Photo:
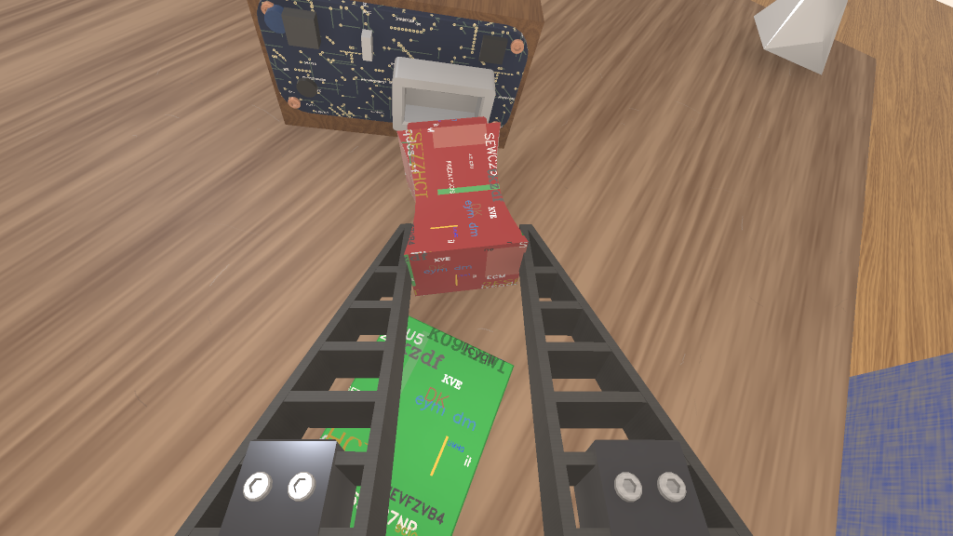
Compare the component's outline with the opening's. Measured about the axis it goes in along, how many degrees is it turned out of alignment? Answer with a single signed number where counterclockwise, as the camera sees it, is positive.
+9 degrees

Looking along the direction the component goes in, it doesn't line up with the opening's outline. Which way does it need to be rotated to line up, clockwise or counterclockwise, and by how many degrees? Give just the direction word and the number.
clockwise 9

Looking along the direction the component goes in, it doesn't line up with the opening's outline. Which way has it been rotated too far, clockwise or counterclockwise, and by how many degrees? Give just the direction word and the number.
counterclockwise 9

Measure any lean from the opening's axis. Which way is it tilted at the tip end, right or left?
left

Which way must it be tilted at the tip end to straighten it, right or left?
right

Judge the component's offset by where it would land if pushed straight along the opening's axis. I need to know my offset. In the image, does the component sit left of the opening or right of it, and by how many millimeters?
Right of it, 2.4 mm

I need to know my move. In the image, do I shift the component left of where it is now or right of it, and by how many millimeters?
Left of it, 2.4 mm

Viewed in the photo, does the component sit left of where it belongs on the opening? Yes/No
No
